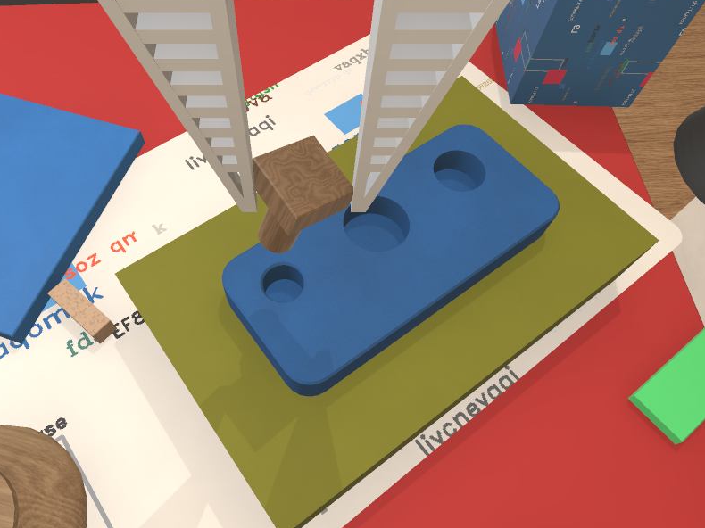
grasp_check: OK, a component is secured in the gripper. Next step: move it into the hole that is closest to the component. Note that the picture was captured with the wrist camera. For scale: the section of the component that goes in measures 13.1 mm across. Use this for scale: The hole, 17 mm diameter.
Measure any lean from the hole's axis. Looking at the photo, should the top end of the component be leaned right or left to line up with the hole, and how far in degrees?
Left, 16°
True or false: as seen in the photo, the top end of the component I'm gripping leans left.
False
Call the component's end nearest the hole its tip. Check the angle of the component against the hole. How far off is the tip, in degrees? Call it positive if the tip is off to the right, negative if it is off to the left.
-16°
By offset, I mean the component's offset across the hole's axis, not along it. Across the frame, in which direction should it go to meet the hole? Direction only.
right
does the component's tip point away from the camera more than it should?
yes
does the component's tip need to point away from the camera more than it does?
no
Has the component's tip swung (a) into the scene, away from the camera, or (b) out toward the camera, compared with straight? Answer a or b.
a
